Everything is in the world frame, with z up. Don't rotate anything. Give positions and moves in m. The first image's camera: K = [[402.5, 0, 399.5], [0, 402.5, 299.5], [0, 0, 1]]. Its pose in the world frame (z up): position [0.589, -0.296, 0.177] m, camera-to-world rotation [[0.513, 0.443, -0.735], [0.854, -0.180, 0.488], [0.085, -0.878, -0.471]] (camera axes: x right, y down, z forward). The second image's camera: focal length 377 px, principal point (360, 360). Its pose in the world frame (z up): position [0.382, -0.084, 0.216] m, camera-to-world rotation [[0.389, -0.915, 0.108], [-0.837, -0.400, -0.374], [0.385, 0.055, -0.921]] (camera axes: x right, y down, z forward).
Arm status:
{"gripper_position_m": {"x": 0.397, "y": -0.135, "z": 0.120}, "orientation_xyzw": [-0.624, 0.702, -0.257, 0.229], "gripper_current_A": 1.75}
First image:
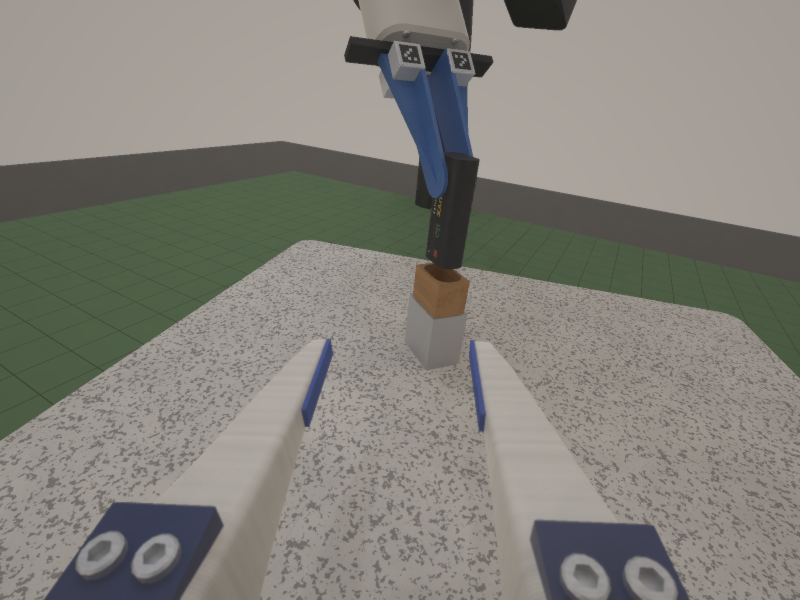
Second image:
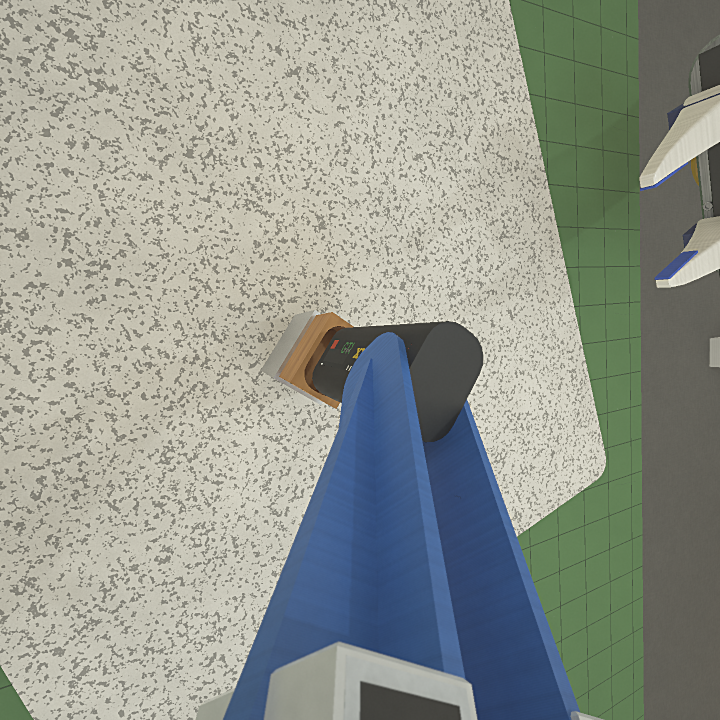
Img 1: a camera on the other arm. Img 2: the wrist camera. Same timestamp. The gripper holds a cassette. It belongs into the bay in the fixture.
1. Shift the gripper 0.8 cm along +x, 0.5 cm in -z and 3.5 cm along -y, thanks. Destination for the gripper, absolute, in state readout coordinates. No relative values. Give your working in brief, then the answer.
Now at {"x": 0.397, "y": -0.135, "z": 0.120}
Move by {"x": 0.008, "y": -0.035, "z": -0.005}
x: 0.397 + 0.008 = 0.405
y: -0.135 - 0.035 = -0.170
z: 0.120 - 0.005 = 0.115
=> {"x": 0.405, "y": -0.170, "z": 0.115}
